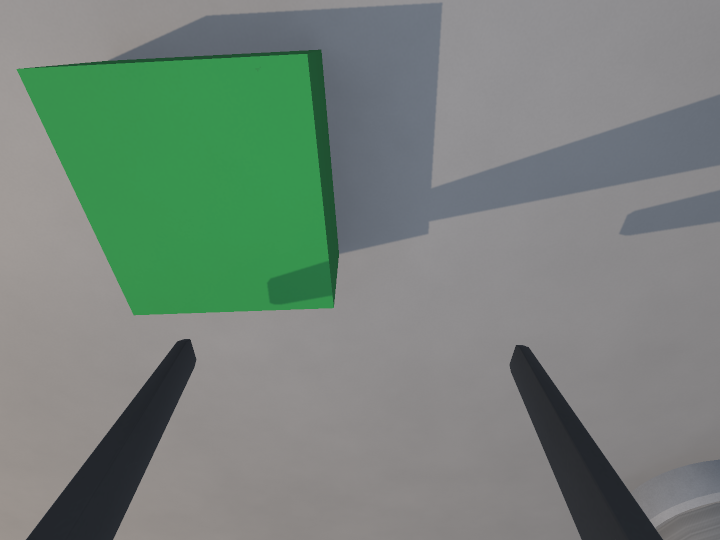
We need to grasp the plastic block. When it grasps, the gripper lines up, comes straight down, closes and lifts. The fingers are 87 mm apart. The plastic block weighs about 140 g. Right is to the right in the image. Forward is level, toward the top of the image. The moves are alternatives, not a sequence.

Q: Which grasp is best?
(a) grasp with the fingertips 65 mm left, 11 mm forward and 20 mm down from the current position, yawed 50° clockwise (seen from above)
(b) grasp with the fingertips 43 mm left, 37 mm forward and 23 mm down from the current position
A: (b)

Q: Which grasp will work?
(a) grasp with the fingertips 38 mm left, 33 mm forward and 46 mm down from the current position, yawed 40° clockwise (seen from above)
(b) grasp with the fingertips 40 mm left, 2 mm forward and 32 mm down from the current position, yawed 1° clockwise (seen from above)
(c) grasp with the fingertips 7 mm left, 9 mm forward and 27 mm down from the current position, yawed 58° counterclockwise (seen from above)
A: (b)

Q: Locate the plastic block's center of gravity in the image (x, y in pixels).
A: [223, 187]

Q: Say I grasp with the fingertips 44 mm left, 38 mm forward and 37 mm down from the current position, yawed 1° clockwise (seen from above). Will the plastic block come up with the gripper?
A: Yes

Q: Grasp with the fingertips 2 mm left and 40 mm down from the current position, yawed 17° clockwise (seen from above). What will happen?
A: A finger hits the plastic block on the way in.

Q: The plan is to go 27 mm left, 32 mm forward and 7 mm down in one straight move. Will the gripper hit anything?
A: No

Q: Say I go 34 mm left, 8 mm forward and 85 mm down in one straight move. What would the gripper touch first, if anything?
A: The plastic block

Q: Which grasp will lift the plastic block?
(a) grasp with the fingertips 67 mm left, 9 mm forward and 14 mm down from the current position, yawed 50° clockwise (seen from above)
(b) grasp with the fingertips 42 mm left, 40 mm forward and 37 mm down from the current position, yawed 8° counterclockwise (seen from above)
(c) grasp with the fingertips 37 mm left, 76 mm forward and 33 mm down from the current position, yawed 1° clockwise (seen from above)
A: (b)

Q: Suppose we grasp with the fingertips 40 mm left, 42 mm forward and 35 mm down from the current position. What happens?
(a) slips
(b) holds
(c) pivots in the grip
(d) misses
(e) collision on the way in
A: b

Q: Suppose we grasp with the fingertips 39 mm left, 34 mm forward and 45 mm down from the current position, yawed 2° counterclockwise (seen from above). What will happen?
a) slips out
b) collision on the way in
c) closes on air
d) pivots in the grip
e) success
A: e

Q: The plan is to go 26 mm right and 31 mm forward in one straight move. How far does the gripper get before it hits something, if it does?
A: All the way
